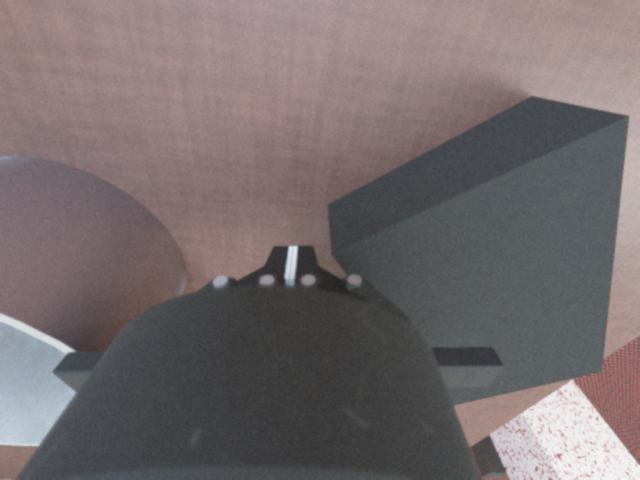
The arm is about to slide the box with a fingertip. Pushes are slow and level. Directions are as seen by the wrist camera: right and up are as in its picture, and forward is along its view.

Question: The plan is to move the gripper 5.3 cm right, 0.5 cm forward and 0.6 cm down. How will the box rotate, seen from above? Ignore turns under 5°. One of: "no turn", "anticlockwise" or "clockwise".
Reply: clockwise

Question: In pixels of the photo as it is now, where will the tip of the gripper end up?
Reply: [417, 271]

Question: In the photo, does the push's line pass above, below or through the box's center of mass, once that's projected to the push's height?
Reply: Above it

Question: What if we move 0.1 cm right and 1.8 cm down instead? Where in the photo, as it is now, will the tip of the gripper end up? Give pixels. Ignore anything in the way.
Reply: [296, 301]
